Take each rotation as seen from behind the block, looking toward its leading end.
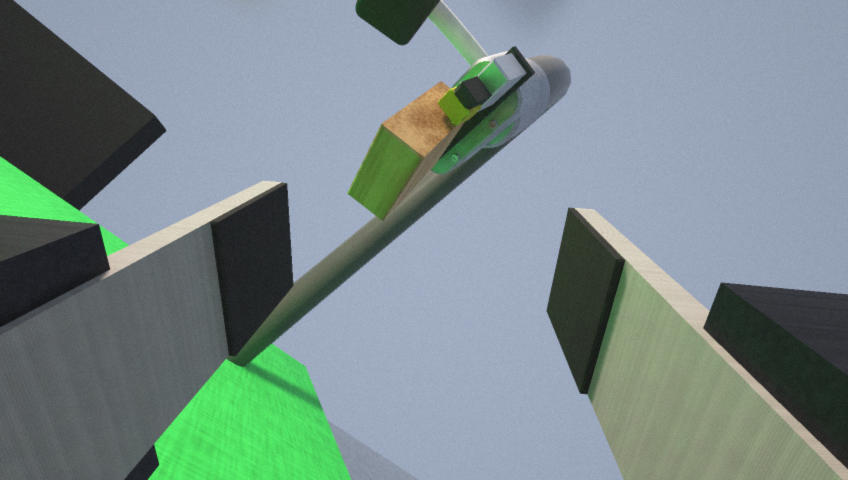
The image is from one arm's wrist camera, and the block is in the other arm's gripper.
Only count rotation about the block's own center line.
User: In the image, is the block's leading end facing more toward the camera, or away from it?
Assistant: toward

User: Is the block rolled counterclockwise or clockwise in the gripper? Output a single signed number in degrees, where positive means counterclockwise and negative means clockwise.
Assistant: -11.1
